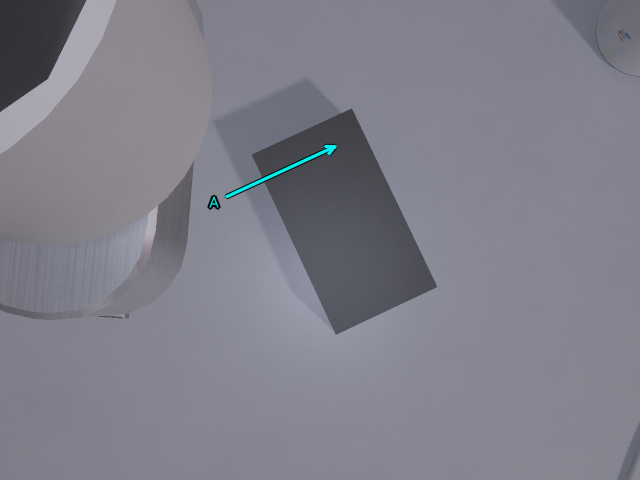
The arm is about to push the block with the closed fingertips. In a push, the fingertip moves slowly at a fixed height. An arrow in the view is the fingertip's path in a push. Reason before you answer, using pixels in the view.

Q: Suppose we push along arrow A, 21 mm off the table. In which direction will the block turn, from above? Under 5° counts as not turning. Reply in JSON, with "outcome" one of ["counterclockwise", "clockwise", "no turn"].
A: Center of mass: [343, 223]
Path: [227, 196] to [334, 146]
Looking along the push, its line passes 42 mm left of the center of mass.
Pushing on the left turns it clockwise.
Answer: {"outcome": "clockwise"}
